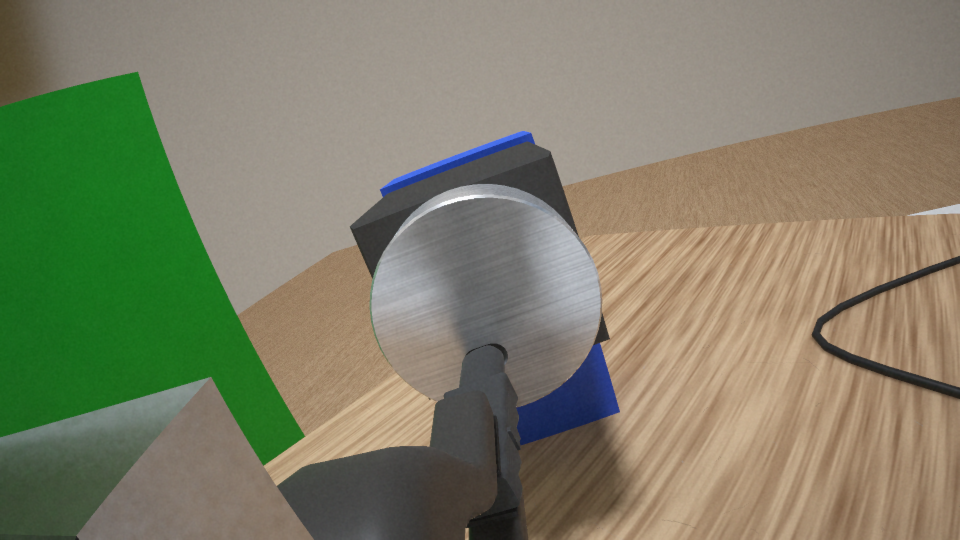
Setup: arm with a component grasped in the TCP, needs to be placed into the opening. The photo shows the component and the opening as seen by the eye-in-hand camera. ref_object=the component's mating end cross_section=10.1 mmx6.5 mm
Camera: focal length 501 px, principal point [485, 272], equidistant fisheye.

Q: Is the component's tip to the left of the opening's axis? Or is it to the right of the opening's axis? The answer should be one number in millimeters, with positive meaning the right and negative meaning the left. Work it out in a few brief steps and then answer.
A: Tip at [483, 355], opening at [485, 359]
Gap along the axis ≈ 0.9 mm
Pushed straight in, it lands at [483, 354]
Its miss has a component of 2.3 px to the left
Scale that way ≈ 4.14 px/mm
Offset = 2.3 / 4.14 = 0.6 mm
So: -0.6
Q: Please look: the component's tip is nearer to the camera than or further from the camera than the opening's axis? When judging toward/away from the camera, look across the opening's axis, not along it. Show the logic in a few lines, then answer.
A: Tip at [483, 355], opening at [485, 359]
Gap along the axis ≈ 0.9 mm
Pushed straight in, it lands at [483, 354]
Its miss has a component of 5.2 px nearer to the camera
Scale that way ≈ 3.67 px/mm
Offset = 5.2 / 3.67 = 1.4 mm
So: nearer
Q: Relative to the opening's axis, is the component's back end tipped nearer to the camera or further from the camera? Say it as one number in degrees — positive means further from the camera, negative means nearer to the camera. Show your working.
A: If it were straight, the component would be seen about 27° from end-on
It's seen about 29° from end-on
Its back end leans 29 - 27 = 2° further from the camera, so its tip points nearer to the camera
So: 2
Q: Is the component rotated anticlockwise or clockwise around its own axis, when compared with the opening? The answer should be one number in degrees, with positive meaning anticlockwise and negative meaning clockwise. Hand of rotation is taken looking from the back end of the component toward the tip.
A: 4
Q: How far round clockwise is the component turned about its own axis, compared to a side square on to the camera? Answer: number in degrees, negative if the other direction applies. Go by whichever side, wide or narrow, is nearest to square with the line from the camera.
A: -27
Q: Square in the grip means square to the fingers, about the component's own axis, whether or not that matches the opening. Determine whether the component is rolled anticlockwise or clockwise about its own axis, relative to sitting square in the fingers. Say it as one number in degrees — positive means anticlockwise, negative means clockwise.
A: 6
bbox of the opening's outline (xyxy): [463, 343, 507, 374]
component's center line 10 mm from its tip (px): [482, 377]
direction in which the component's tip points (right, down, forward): [0.03, -0.33, 0.94]
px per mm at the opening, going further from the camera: 3.7
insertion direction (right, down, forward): [-0.02, -0.30, 0.95]
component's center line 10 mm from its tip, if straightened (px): [484, 376]
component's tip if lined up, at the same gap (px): [485, 360]
